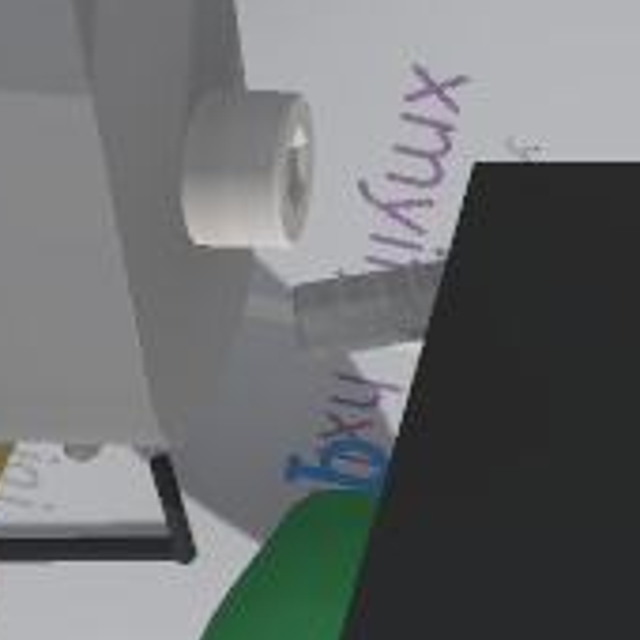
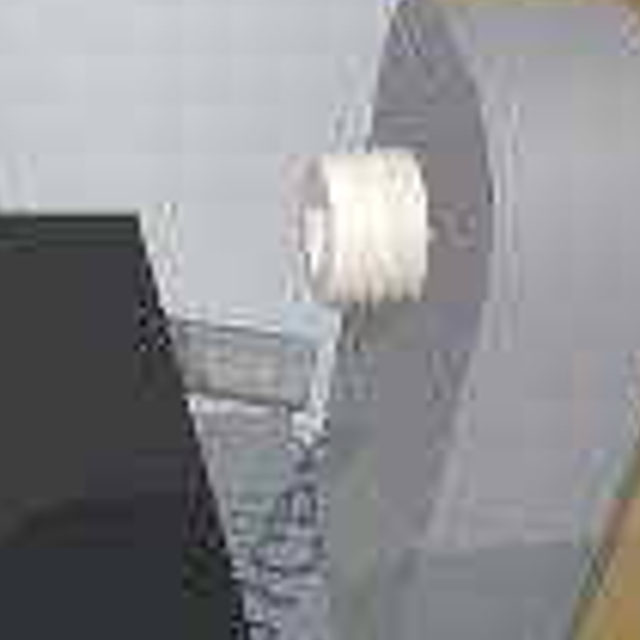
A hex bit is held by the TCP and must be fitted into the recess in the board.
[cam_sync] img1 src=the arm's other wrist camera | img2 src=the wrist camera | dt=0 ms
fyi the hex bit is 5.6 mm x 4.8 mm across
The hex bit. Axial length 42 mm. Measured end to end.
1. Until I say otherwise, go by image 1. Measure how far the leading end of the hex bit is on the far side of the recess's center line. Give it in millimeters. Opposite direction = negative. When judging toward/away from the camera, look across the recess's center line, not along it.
-13
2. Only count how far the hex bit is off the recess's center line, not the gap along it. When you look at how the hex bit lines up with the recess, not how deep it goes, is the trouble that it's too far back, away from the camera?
No
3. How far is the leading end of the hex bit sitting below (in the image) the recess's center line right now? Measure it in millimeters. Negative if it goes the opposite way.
12
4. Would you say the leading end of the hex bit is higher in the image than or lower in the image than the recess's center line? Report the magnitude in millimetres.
lower, 12 mm
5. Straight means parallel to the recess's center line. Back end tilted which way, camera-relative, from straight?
Away from the camera.
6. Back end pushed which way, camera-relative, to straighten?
Toward the camera.
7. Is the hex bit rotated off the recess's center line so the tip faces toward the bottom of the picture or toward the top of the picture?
down
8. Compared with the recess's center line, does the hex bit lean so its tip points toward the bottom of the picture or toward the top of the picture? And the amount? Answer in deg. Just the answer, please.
down, 10.6°
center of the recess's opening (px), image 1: (297, 168)
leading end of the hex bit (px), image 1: (295, 323)
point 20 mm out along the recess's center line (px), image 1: (536, 174)
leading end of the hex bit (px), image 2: (313, 376)
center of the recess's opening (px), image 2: (315, 230)
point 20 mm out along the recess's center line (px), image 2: (71, 240)
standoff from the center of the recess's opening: 4 mm
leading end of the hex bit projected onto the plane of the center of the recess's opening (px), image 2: (363, 373)
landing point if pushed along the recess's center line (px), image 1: (244, 322)
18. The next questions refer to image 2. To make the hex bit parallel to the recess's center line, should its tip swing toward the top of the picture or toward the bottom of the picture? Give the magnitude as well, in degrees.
up, 11.7°
